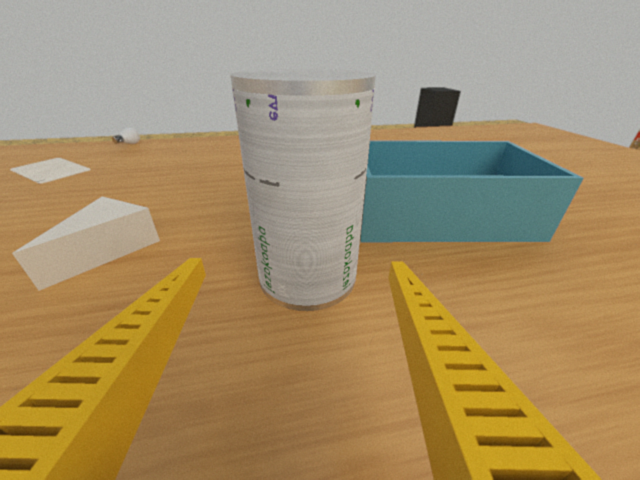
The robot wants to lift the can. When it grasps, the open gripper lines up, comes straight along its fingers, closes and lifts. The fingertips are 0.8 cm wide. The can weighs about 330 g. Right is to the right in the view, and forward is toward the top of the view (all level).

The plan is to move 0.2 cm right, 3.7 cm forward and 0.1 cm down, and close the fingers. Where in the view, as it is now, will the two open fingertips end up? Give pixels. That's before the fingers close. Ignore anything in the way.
(233, 221) and (378, 223)

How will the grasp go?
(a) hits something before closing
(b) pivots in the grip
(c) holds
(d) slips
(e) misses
d

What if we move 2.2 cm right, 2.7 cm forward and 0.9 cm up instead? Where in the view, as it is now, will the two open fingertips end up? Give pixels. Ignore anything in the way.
(268, 213) and (429, 216)

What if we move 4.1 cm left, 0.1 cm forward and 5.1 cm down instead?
(141, 346) and (289, 349)

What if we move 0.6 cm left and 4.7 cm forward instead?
(222, 209) and (359, 211)

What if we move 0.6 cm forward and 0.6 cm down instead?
(211, 268) and (384, 271)

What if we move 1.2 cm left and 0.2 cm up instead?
(172, 263) and (360, 266)

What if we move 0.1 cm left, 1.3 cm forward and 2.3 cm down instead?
(221, 288) and (374, 290)

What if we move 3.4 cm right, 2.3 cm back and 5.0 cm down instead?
(292, 395) and (466, 398)

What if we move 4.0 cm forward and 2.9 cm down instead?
(238, 262) and (368, 264)
